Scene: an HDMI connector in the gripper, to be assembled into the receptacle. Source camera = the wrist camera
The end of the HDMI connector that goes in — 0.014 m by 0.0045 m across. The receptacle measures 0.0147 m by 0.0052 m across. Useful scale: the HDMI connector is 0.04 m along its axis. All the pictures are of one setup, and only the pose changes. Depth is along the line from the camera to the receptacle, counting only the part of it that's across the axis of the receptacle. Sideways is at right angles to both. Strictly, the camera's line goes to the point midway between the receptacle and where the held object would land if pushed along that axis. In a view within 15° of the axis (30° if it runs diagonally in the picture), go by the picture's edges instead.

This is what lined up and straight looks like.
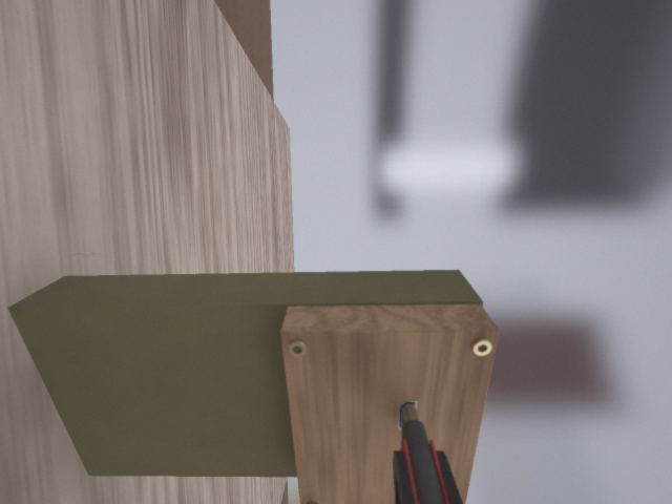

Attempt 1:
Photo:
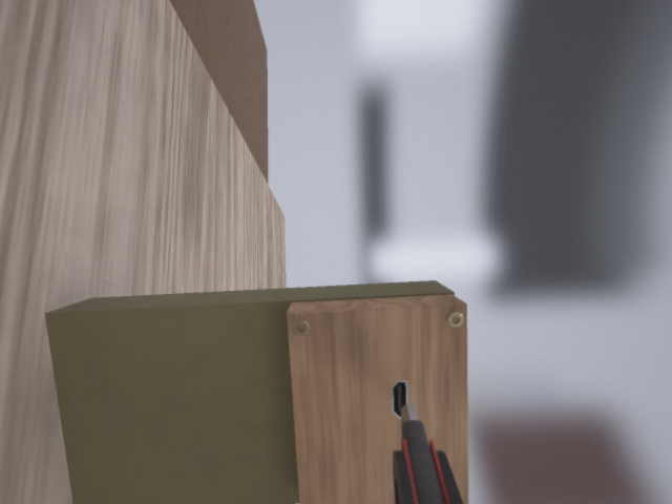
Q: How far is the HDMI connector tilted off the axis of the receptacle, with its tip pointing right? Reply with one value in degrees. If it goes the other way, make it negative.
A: 7
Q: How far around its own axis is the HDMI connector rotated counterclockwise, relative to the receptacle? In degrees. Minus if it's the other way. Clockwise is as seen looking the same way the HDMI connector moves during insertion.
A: 0
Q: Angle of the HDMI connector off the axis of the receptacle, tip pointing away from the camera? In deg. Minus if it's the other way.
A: -15
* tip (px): [407, 417]
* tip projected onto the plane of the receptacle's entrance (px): [400, 399]

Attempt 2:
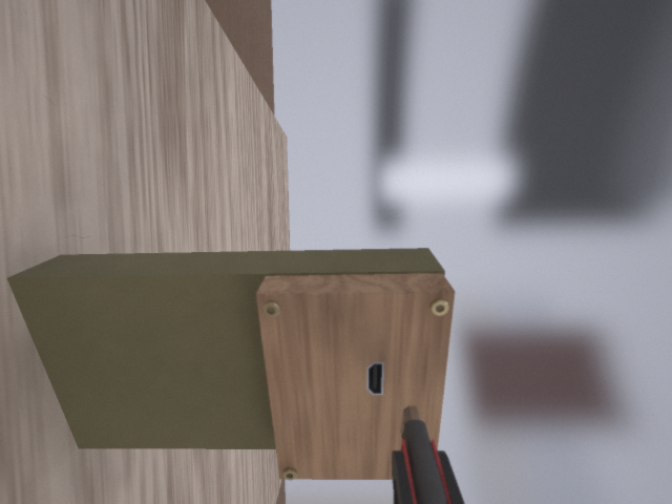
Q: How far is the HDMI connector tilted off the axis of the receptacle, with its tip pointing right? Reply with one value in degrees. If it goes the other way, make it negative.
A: 0
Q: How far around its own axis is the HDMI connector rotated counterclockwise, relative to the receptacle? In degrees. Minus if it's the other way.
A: -4
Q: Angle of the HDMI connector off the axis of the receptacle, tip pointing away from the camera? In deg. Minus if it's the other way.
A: 3
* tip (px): [407, 420]
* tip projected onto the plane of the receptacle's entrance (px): [402, 396]
